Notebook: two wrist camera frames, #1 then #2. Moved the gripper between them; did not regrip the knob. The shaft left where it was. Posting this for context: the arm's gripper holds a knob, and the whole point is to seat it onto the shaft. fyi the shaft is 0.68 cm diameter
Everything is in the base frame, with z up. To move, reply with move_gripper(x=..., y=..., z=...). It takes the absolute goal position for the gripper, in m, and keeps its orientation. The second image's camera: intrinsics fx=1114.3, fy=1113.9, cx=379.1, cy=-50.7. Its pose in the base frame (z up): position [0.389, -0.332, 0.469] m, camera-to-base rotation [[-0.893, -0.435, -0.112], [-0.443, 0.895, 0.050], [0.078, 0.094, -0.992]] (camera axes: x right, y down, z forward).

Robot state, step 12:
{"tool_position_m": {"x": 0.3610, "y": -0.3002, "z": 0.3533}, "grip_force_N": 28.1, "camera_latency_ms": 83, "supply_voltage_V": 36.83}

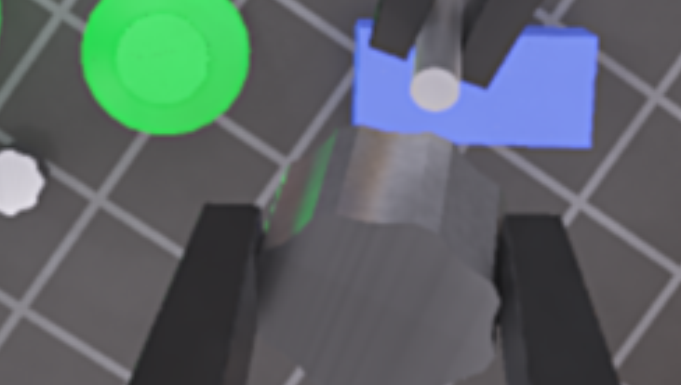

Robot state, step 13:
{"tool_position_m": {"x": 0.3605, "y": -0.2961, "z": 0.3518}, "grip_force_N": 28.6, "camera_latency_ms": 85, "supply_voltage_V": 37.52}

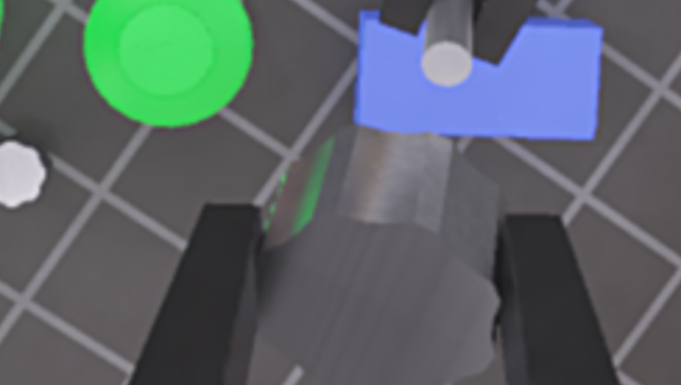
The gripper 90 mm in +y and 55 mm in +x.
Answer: move_gripper(x=0.4155, y=-0.2061, z=0.3518)
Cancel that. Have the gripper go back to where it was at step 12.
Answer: move_gripper(x=0.3610, y=-0.3002, z=0.3533)
